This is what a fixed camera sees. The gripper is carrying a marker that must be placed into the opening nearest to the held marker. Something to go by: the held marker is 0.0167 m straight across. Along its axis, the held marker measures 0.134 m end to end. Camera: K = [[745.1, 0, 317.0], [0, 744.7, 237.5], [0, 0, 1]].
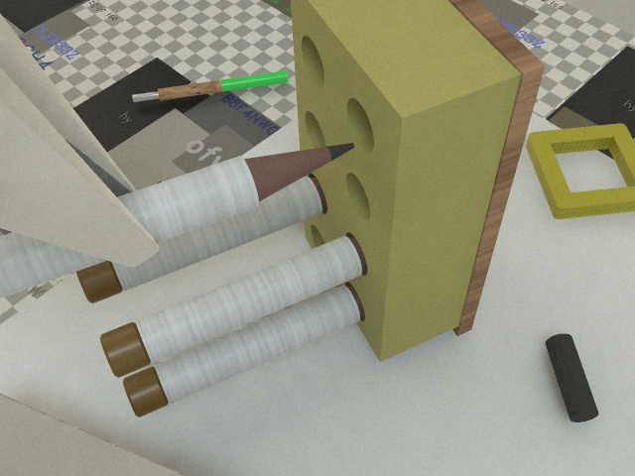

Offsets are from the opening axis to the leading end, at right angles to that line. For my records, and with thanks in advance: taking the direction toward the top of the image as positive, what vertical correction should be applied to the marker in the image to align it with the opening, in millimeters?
+5.0 mm

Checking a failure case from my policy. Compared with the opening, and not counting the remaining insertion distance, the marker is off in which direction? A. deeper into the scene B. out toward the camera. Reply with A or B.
A
